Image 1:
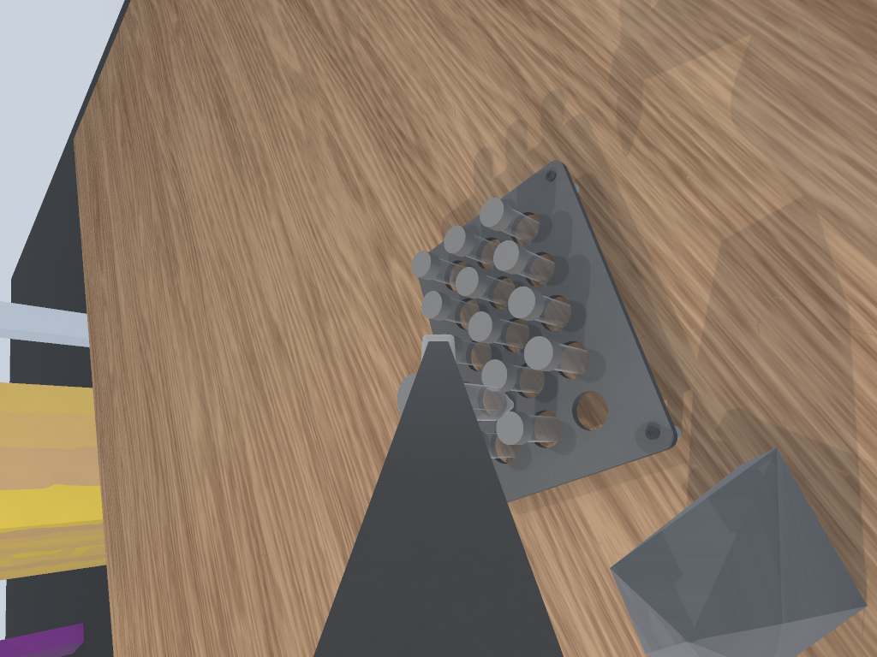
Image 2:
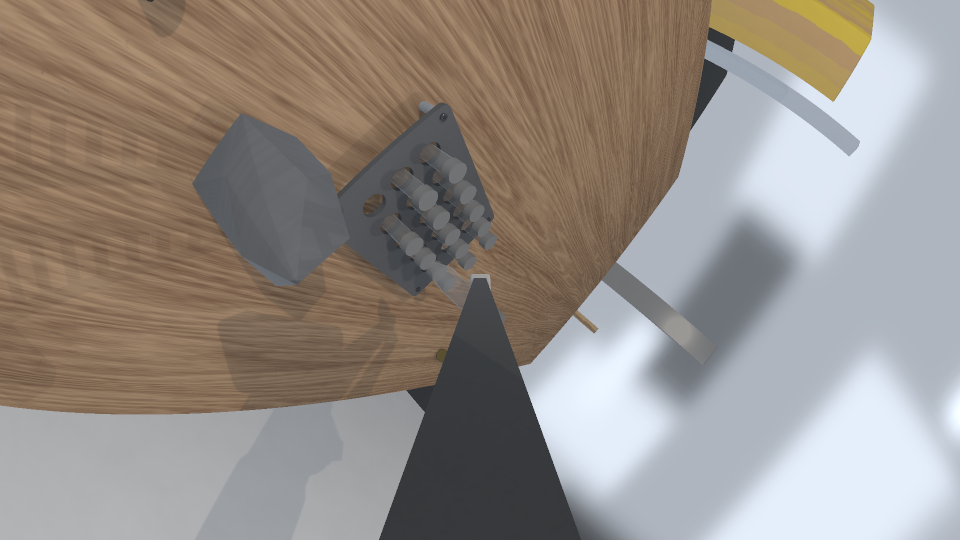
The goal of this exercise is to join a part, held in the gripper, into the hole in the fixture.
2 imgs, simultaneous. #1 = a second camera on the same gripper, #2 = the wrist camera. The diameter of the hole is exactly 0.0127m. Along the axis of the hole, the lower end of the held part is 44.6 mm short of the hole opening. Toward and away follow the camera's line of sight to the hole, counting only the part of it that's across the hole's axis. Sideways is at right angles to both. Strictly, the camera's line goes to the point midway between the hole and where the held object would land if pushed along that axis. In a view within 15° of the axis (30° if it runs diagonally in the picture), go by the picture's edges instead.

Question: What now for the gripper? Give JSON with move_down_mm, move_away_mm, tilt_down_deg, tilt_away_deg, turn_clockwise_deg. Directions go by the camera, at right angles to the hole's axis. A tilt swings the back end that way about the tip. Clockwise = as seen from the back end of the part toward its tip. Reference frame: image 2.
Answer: {"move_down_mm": -0.5, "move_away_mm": 0.5, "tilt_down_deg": -1, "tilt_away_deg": 0, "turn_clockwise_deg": 0}
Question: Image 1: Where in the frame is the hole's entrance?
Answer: (589, 410)
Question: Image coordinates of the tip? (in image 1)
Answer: (510, 404)
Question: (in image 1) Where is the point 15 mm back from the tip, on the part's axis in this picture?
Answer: (475, 402)
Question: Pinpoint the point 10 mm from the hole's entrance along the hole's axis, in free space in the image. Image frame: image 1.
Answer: (574, 409)
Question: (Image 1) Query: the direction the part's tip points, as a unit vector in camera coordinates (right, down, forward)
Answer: [0.67, 0.14, 0.73]
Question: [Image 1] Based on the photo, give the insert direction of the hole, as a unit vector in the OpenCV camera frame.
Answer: [0.68, 0.15, 0.72]
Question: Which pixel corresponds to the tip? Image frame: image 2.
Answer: (431, 263)
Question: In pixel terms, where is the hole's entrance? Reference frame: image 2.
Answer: (374, 205)
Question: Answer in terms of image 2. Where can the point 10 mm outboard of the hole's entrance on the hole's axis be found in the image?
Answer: (385, 216)
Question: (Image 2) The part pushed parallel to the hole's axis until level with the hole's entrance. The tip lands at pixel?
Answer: (373, 205)
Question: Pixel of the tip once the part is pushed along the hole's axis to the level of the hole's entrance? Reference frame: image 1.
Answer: (591, 411)
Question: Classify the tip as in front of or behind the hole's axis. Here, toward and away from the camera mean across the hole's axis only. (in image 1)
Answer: in front
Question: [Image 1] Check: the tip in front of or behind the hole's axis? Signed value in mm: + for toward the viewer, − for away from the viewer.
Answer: +0.6
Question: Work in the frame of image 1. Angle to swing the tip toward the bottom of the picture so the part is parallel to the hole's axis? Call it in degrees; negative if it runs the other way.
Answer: 0
